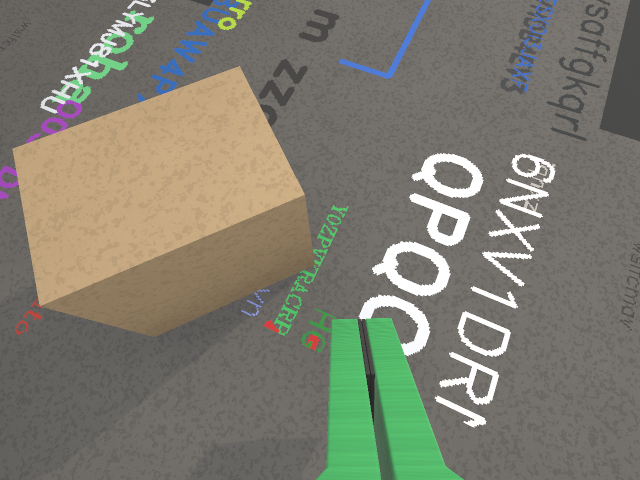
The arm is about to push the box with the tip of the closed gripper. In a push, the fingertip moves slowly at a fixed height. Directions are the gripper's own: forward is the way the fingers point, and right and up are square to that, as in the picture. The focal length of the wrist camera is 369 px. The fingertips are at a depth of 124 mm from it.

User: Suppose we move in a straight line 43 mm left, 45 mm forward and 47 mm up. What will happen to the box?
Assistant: It slides, and turns counterclockwise by about 45° (seen from above).

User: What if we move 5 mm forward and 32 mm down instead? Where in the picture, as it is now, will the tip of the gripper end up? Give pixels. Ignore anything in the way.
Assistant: (359, 404)

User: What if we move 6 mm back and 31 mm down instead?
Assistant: (362, 430)

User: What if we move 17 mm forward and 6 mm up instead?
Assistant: (356, 303)

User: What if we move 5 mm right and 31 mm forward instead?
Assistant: (367, 297)
